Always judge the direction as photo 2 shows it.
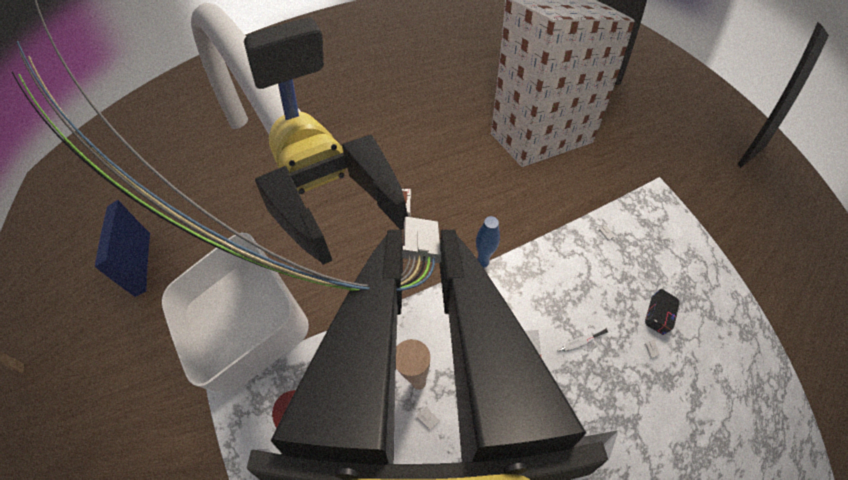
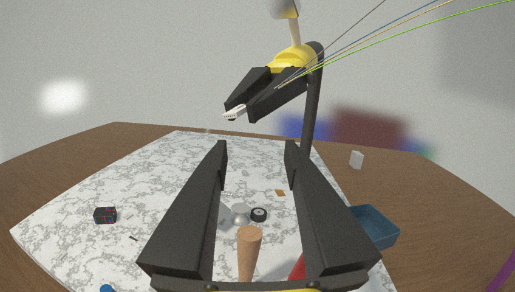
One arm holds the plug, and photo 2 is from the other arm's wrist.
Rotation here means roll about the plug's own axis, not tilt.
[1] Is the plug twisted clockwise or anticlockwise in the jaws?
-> Anticlockwise

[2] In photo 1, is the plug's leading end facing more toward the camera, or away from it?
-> Away
